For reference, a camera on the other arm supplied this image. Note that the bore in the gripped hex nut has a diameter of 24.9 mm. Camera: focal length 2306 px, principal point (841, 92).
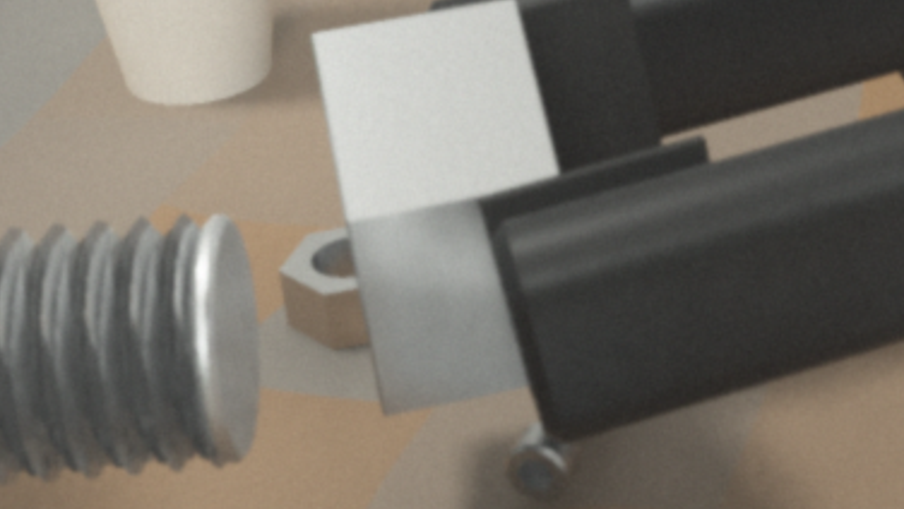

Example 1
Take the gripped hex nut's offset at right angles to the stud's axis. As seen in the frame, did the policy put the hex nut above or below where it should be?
Above
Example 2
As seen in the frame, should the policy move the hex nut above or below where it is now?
Below
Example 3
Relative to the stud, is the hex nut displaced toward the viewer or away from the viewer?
Away from the viewer
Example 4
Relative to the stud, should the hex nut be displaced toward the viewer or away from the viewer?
Toward the viewer
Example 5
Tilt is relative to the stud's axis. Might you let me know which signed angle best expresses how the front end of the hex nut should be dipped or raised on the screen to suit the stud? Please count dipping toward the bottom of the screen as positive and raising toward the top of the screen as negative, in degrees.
-7°
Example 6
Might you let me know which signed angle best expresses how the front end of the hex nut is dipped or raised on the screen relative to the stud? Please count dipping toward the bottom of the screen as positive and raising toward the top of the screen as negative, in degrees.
+7°
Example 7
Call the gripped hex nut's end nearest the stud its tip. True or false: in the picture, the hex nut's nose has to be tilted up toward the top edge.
True
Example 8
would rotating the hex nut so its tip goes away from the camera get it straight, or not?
yes
